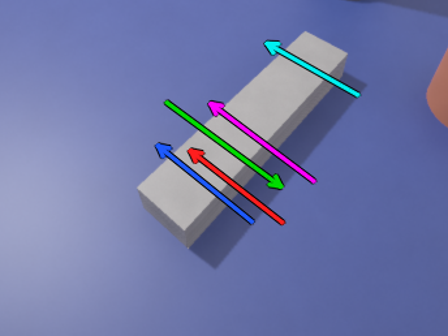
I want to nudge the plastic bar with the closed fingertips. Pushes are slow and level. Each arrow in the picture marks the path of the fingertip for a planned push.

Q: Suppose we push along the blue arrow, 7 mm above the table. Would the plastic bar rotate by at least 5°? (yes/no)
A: yes
